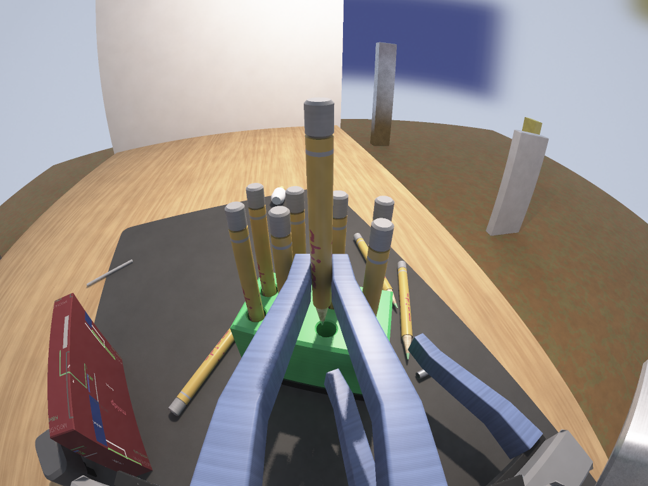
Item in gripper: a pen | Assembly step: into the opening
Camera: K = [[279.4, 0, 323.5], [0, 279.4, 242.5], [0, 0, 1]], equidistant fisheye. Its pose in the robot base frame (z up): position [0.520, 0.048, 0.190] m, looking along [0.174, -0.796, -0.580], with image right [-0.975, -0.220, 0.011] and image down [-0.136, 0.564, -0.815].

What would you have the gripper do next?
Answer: Swing the pen's tail end 5° away from the camera, pivoting on its lower end. Shift the pen 2.4 mm right. Then slide it straight in.
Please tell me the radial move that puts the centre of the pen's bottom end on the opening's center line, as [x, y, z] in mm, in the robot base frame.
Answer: [-2.3, -0.3, 0.0]
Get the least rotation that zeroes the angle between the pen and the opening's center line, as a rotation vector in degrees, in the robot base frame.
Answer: [5, 0, 0]
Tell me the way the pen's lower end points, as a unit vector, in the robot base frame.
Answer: [0.00, -0.09, -1.00]
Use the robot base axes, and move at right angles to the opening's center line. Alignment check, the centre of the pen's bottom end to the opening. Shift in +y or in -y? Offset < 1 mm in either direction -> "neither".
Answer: neither
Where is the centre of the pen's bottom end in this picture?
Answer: [322, 324]
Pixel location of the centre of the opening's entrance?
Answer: [326, 328]
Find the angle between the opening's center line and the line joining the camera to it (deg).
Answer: 37
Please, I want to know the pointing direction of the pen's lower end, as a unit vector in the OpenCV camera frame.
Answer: [0.01, 0.76, 0.65]
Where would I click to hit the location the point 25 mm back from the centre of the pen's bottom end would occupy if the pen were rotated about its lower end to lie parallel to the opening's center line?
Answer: [322, 294]
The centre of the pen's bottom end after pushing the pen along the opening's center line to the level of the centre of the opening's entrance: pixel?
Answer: [322, 328]
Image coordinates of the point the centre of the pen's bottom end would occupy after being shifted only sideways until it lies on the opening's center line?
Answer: [326, 324]
